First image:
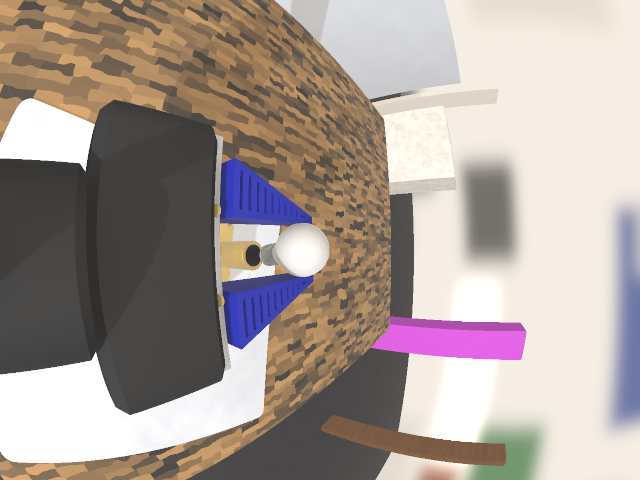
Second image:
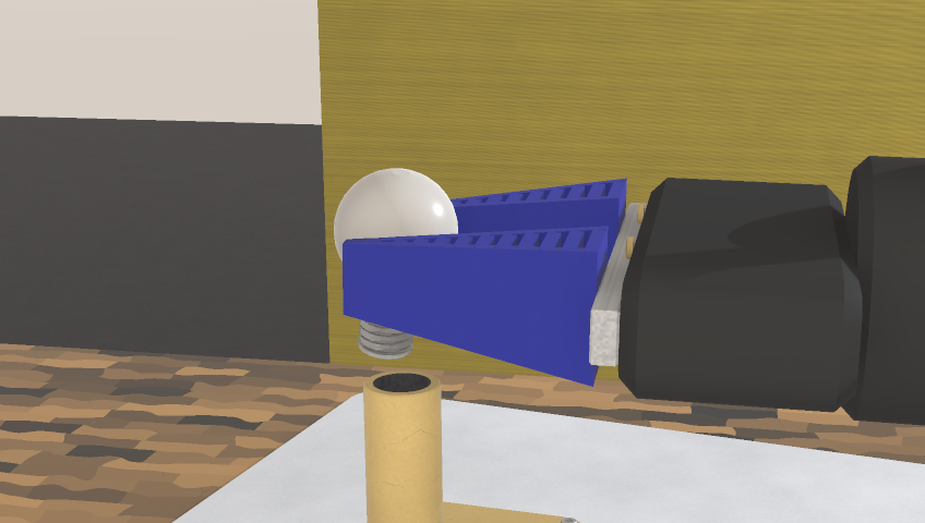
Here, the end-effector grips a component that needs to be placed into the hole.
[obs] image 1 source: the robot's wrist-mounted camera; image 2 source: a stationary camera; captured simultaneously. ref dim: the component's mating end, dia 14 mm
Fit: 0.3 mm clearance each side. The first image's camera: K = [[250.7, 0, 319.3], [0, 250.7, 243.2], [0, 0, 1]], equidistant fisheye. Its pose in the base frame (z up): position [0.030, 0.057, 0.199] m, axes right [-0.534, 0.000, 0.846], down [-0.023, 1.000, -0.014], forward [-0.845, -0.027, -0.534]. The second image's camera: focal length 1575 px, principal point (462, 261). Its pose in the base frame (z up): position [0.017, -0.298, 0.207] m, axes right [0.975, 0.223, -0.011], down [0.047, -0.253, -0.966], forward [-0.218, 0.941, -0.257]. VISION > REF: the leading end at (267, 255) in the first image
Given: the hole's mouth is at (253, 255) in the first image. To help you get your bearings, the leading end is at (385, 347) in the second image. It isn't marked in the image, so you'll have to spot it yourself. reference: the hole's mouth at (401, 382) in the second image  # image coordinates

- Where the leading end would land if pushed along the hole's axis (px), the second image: (385, 381)
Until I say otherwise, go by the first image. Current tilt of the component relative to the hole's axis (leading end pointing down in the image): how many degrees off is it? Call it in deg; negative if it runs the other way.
+6
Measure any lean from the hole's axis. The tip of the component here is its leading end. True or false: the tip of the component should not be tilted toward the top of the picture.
False
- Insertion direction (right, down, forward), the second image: [0.01, 0.97, 0.26]
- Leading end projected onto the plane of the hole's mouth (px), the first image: (258, 255)
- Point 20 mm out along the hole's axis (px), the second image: (400, 305)
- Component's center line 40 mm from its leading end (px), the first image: (313, 248)
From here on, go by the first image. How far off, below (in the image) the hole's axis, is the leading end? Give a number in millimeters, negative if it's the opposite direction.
-0.3
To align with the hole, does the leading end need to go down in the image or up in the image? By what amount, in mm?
Down, 0.3 mm
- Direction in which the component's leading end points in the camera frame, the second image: [-0.10, 0.92, 0.39]
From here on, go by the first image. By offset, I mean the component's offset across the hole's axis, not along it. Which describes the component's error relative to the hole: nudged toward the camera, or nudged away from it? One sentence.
It's nudged away from the camera.
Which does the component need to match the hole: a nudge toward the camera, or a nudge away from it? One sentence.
It needs a nudge toward the camera.
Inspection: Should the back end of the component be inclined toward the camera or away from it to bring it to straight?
The back end should be inclined 8° away from the camera.
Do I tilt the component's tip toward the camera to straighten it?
Yes.
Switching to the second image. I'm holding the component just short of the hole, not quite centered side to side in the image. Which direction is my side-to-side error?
Leftward.
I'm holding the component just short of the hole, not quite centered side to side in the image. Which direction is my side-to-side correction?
Rightward.
